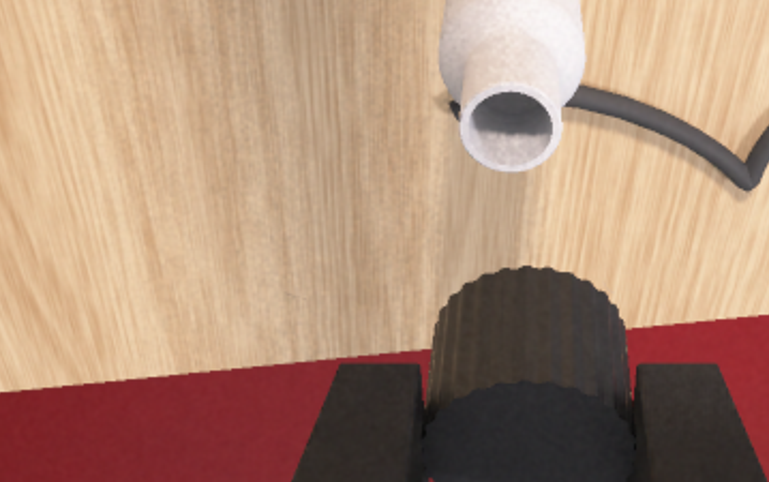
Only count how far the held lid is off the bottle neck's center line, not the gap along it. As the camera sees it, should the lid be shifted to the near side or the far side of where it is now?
the far side
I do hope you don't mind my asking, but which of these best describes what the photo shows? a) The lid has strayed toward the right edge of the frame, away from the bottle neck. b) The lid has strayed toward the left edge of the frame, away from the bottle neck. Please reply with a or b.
a
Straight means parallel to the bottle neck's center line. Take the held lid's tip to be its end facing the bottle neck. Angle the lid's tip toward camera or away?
away
